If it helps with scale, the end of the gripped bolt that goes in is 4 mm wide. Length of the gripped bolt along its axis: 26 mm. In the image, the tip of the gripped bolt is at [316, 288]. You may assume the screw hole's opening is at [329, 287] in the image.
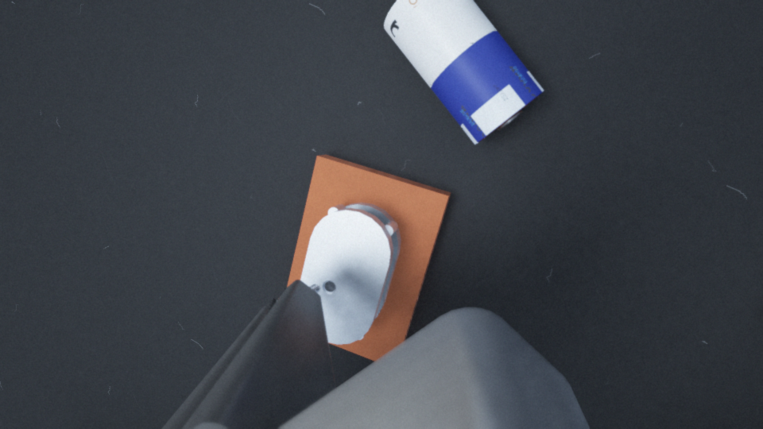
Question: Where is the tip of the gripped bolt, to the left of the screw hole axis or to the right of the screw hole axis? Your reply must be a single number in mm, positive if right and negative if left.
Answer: -2.2
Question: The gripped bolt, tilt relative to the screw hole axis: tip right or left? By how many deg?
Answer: Hard to tell from this view: somewhere between 7.0° left and 44.0° right. A closer look or another angle would help.
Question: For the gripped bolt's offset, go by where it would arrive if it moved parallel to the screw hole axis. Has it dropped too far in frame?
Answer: No
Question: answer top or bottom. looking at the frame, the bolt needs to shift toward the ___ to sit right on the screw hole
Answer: bottom
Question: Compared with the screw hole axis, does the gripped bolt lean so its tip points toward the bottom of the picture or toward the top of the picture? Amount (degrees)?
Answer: Can't tell exactly from this view: somewhere between 23.0° up and 27.0° down. A closer look or another angle would help.
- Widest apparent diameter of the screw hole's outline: 11 px
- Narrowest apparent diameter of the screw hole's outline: 10 px
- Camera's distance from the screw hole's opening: 19.4 cm
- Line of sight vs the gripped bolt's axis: 32.3°
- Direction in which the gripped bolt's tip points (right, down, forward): [0.34, -0.11, 0.93]
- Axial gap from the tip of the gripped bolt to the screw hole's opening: 9.0 mm
